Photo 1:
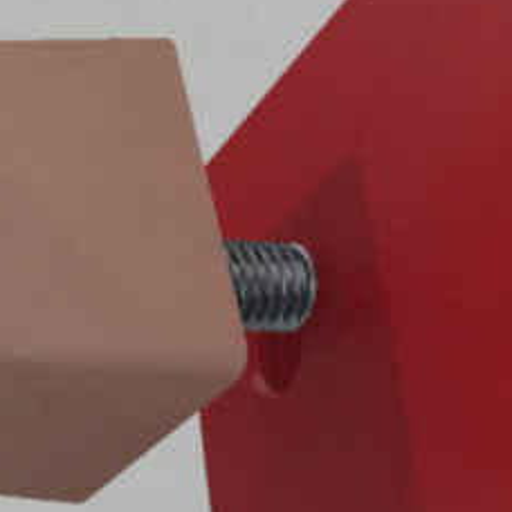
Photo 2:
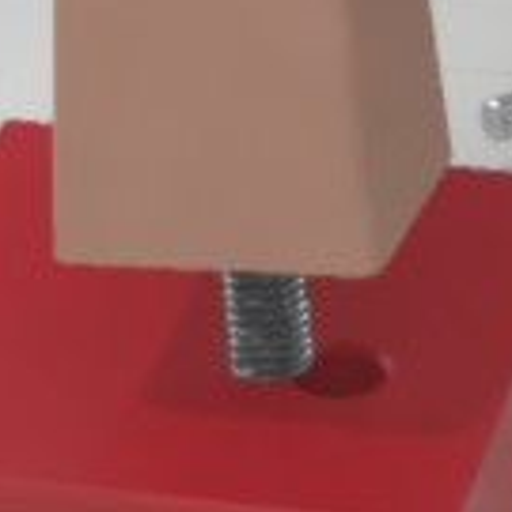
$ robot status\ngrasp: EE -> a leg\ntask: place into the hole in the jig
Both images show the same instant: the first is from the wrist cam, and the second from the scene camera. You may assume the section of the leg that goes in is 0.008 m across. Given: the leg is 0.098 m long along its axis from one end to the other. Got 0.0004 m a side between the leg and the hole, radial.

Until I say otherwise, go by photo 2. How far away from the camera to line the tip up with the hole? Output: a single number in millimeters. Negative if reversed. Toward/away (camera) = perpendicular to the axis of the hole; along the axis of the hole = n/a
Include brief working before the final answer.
Photo 2: tip at (272, 365), hole at (340, 369)
Photo 1: tip at (293, 287), hole at (275, 341)
Let g be the gap along the axis, d the offset away from photo 2's camera, and s the offset to the right in photo 2
s ≈ -6.4 mm
In photo 2 it looks 0.6 mm out along the axis: 0.85 g + 0.53 d + 0.01 s = 0.6
In photo 1 it looks -1.0 mm out along the axis: 0.89 g - 0.32 d + 0.32 s = -1.0
Solving: g = 1.0 mm, d = -0.4 mm
Final answer: 0.4

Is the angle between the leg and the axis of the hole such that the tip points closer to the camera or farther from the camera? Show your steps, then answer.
Tip at (272, 365)
30 mm back along its center line: (249, 70)
If it were straight, that would be at (262, 85)
The difference has a component of 17.8 px farther from the camera
At about 5.03 px/mm, that's 17.8 / 5.03 = 3.5 mm
Its tail end leans asin(3.5 / 30) = 7° that way, so its tip points closer to the camera
Final answer: closer

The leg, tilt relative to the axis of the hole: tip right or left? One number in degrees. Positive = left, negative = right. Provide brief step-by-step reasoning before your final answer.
Tip at (272, 365)
30 mm back along its center line: (249, 70)
If it were straight, that would be at (262, 85)
The difference has a component of 12.7 px left
At about 11.11 px/mm, that's 12.7 / 11.11 = 1.1 mm
Its tail end leans asin(1.1 / 30) = 2° that way, so its tip points right
Final answer: -2
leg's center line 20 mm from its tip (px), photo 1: (84, 277)
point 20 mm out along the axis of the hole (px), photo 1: (62, 319)
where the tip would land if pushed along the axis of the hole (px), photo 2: (272, 374)
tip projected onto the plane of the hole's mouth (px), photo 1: (304, 288)

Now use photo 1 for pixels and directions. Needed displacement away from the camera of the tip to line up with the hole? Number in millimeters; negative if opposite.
4.1

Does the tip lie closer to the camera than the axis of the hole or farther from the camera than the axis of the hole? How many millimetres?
closer, 4.1 mm
